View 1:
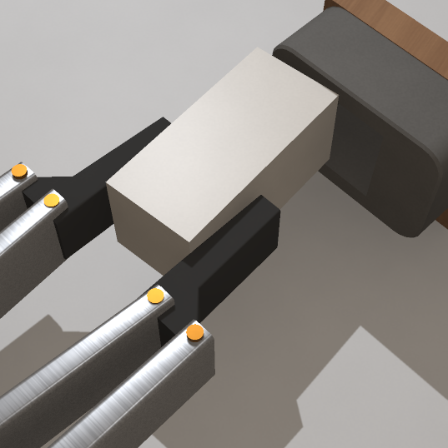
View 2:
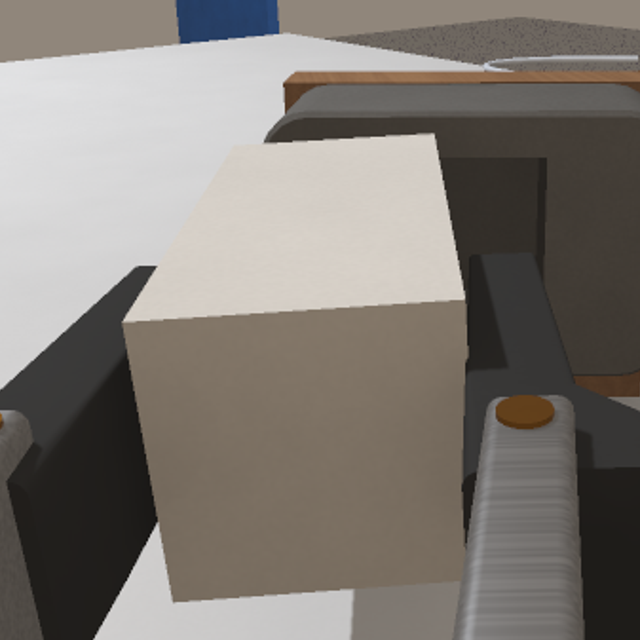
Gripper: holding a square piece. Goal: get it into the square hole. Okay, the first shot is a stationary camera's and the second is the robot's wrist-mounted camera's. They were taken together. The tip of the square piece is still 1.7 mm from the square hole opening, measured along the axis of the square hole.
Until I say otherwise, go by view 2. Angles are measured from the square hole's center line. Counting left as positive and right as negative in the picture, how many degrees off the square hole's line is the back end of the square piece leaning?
-5°

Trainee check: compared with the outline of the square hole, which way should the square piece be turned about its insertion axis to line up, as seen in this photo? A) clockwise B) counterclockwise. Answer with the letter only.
A

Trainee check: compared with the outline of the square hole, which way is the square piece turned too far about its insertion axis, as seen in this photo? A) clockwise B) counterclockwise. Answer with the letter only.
B
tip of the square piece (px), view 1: (294, 104)
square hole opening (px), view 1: (336, 138)
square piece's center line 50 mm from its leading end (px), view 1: (192, 202)
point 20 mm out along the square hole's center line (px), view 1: (293, 174)
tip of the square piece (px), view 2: (342, 234)
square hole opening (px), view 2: (447, 251)
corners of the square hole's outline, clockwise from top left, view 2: (347, 157), (547, 157), (542, 340), (355, 338)
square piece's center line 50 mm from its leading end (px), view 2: (323, 373)
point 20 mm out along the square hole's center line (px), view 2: (443, 297)
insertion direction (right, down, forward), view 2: [0.04, -0.34, 0.94]
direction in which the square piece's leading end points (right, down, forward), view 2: [-0.05, -0.35, 0.94]
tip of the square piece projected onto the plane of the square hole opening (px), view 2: (344, 230)
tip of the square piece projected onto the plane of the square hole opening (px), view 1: (297, 101)

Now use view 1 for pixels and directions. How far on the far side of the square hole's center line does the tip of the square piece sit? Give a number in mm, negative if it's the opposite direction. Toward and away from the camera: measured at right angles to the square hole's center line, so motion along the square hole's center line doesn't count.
3.8

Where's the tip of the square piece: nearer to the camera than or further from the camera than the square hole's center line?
further

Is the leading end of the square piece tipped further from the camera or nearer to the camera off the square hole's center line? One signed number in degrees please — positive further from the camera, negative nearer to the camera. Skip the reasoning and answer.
2

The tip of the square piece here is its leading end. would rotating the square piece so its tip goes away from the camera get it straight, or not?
no
